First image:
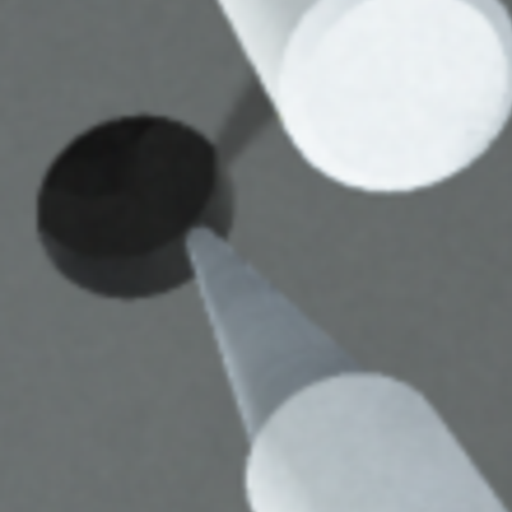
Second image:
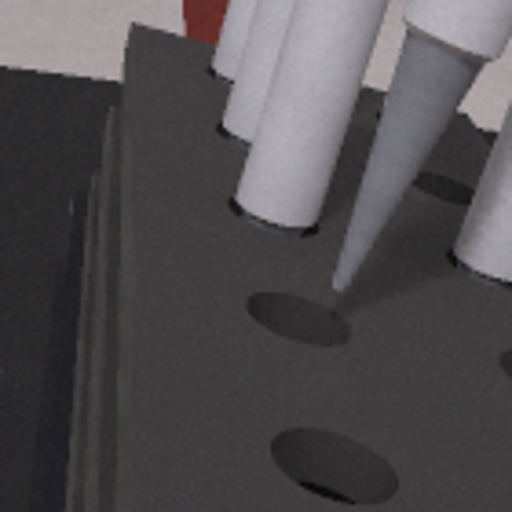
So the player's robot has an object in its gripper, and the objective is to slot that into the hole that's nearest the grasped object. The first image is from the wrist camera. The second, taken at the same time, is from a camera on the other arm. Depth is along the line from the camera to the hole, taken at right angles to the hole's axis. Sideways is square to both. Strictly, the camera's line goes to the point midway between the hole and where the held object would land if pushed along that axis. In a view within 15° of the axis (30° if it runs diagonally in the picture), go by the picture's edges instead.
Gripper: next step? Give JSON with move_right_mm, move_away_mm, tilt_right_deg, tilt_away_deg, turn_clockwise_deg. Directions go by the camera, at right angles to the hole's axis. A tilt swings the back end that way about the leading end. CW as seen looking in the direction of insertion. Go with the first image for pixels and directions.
{"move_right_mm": -3.0, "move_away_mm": -1.5, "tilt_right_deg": -4, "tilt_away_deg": -2, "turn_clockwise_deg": 0}
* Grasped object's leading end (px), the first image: [200, 240]
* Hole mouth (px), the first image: [136, 208]
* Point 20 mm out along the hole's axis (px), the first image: [191, 341]
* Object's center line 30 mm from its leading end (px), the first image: [338, 453]
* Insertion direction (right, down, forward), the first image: [-0.10, -0.40, 0.91]
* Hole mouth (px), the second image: [299, 318]
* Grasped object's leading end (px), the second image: [338, 287]
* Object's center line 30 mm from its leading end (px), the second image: [445, 48]
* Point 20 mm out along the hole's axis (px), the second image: [351, 163]
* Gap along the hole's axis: 5 mm
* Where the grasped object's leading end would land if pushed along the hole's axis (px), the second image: [325, 324]
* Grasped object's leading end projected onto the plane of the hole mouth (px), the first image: [186, 208]
